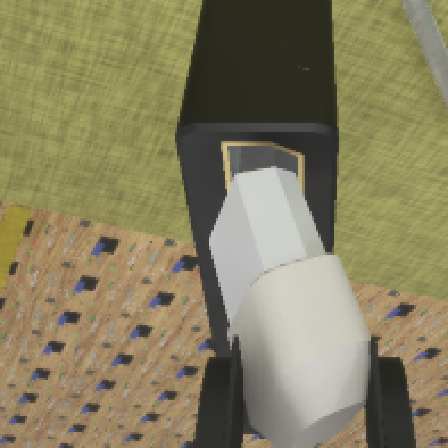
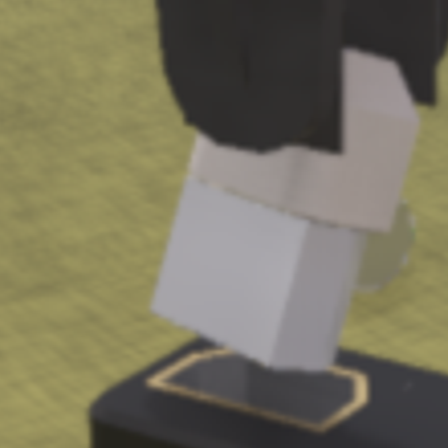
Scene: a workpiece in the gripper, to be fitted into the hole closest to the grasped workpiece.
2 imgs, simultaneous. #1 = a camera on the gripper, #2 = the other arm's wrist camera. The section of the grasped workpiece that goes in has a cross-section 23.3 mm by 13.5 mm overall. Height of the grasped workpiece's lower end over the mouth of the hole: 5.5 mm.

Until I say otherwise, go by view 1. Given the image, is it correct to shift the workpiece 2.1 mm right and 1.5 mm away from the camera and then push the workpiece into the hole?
Not yet. Tilt the workpiece's rear end 22° left and 4° towards the camera, pivoting on its tip. Turn it 17° counterclockwise, as seen from its rear end. Then make that move, and slide it straight in.
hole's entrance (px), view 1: [264, 180]
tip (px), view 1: [252, 201]
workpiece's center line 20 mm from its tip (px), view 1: [286, 307]
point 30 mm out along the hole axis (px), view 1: [254, 344]
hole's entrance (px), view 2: [269, 383]
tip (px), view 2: [248, 344]
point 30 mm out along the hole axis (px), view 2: [265, 152]
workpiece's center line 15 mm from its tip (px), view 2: [281, 226]
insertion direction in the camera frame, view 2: [0.01, 0.95, 0.33]
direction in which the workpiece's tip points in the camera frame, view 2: [-0.27, 0.96, 0.06]
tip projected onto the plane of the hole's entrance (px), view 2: [249, 385]
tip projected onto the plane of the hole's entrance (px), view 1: [254, 175]
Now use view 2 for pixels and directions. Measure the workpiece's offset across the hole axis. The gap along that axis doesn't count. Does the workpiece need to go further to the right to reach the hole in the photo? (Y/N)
Y
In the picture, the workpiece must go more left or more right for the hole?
More right
